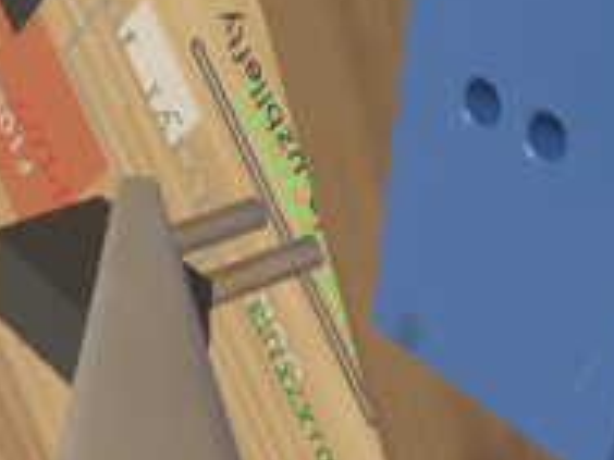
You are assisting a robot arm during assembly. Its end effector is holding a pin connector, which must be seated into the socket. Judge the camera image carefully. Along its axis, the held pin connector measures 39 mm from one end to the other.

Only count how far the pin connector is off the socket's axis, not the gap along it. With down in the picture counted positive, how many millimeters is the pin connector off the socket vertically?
3.8 mm

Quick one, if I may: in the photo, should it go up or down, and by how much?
Up, 3.8 mm

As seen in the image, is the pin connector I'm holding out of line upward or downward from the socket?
downward

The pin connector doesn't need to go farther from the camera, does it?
No, it doesn't.

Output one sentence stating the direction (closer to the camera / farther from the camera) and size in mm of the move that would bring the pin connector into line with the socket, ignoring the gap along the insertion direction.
Move it 16.1 mm closer to the camera.
